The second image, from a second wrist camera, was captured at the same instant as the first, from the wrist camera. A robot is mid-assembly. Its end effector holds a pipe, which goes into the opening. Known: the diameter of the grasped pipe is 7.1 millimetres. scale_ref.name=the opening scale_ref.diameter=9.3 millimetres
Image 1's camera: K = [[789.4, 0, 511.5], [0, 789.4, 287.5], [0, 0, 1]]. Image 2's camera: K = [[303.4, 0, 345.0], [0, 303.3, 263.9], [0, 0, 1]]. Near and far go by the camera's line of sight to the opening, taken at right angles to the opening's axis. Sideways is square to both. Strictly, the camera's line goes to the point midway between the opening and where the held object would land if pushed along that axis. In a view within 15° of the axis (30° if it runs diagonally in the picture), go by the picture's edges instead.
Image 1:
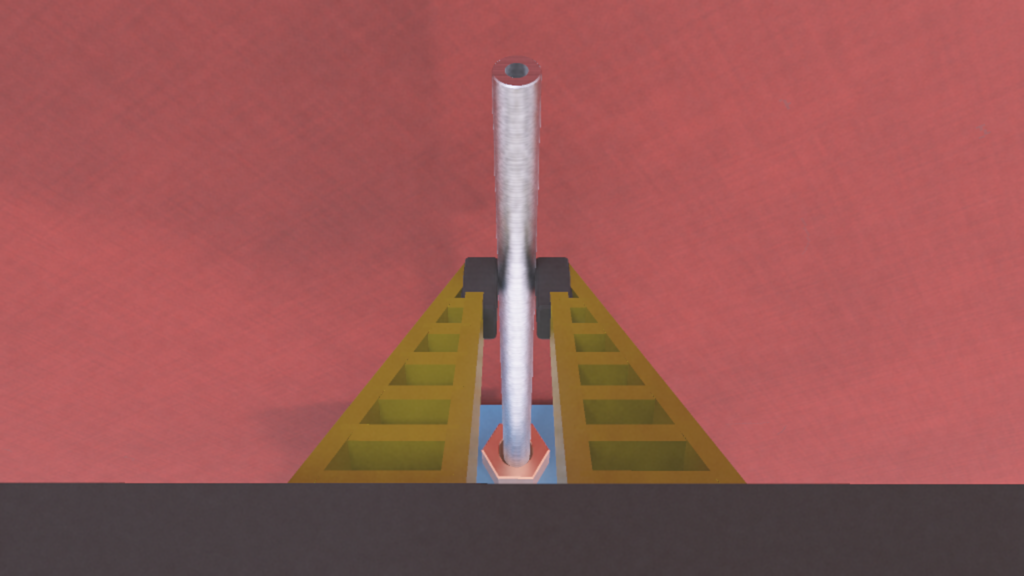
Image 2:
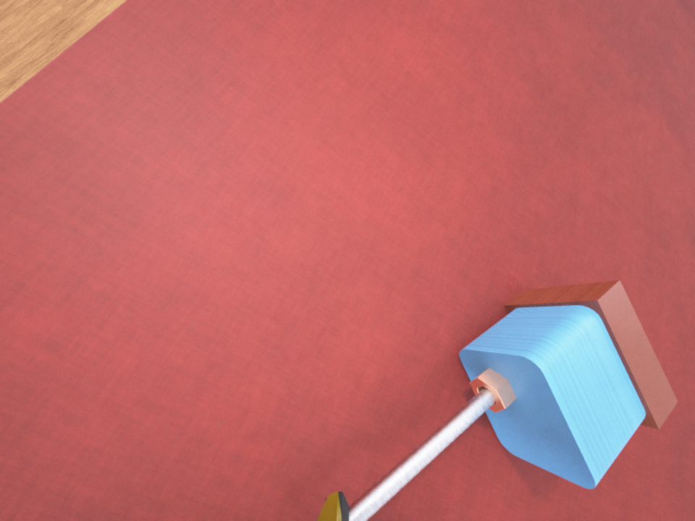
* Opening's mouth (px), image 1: (515, 449)
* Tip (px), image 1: (516, 455)
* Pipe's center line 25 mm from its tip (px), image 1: (516, 413)
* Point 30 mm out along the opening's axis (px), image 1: (515, 398)
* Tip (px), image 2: (488, 395)
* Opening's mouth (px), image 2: (486, 395)
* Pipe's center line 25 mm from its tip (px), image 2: (451, 429)
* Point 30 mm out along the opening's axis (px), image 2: (441, 435)
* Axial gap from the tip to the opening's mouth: 0.2 mm
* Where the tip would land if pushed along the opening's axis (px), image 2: (488, 395)
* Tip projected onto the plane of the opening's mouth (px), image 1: (516, 455)
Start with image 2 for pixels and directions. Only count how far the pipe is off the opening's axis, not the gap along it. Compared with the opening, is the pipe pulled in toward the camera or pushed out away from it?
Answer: Pulled in
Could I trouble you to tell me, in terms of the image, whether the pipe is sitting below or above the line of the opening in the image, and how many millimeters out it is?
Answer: Below, 0.7 mm
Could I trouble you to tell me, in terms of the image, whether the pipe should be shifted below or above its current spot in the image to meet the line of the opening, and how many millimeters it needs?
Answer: Above, 0.7 mm
